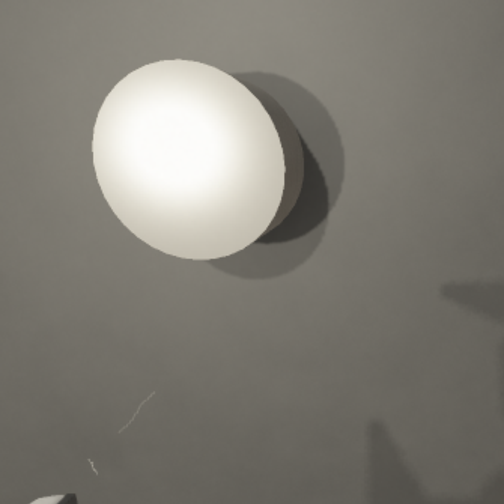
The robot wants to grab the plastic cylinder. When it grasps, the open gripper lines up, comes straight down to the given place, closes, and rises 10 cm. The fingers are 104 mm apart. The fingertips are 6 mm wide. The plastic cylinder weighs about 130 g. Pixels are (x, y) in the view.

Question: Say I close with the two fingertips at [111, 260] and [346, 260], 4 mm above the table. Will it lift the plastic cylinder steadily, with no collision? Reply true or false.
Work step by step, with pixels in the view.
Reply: Way in: clear.
Between the pads: nothing. They close 5 mm to the side of it.
Answer: false
